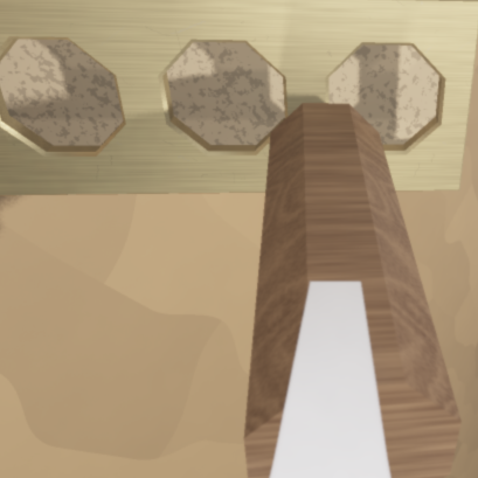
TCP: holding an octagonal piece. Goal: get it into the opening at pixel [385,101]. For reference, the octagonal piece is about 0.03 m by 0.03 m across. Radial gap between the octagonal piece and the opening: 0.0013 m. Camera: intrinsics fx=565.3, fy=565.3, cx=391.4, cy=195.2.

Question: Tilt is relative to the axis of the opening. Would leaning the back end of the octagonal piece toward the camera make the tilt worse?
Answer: No

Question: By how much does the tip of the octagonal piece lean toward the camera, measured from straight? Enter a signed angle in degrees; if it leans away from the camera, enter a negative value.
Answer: 2°

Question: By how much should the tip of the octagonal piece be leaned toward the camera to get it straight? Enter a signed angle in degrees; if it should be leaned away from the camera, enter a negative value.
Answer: -2°

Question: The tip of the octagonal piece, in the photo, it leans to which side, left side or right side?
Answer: left

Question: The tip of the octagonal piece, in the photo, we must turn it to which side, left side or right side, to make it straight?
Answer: right

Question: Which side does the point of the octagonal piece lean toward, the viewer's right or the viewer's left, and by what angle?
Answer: The viewer's left, 2°

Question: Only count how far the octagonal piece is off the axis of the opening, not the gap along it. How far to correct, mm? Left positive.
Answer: -19 mm

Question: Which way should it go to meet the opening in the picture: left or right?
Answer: Right

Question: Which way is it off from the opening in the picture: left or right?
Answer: Left

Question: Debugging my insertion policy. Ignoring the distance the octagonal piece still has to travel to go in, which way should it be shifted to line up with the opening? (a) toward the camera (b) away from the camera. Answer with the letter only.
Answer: a

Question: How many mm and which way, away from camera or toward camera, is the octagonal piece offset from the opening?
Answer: 10 mm away from the camera.

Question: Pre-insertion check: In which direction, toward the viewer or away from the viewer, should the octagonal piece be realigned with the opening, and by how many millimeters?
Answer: Toward the viewer, 10 mm
